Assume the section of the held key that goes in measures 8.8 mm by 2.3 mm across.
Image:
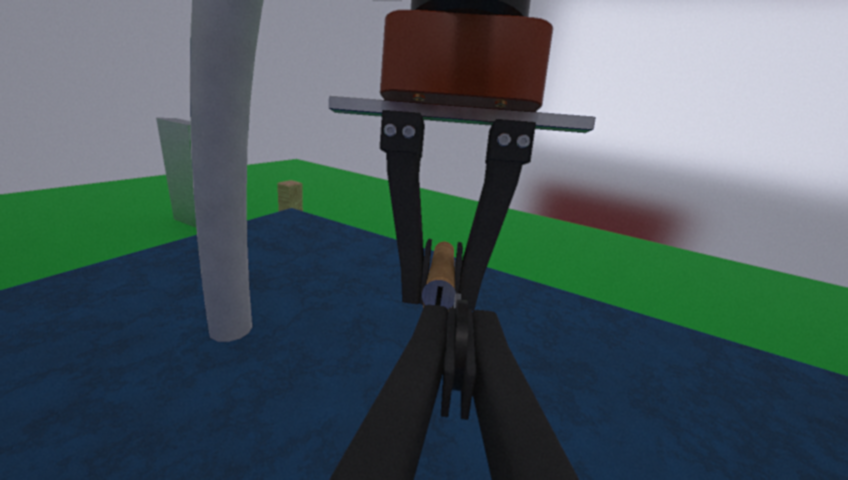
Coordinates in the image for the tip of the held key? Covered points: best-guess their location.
(457, 300)
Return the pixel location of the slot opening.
(439, 296)
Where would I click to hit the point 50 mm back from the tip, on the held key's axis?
(459, 368)
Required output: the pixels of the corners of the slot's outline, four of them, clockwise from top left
(437, 285), (443, 286), (440, 306), (434, 305)
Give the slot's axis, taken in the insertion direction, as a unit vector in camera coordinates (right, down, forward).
[0.09, -0.23, 0.97]
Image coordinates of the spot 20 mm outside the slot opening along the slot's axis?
(436, 316)
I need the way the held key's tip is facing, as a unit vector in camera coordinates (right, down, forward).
[0.09, -0.21, 0.97]
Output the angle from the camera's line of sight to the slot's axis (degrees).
22 degrees
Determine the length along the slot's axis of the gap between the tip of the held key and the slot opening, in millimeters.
1.2 mm
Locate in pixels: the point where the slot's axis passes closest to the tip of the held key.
(438, 297)
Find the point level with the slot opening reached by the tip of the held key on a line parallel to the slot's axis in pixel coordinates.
(456, 299)
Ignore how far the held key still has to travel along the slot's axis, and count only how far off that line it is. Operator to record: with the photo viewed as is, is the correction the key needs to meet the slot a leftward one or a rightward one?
Leftward
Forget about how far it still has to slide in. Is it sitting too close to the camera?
No
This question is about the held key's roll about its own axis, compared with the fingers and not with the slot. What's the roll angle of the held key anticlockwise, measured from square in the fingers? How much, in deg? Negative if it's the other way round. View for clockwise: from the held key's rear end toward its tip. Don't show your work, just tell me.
0
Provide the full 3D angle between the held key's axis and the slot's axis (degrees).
1 degree
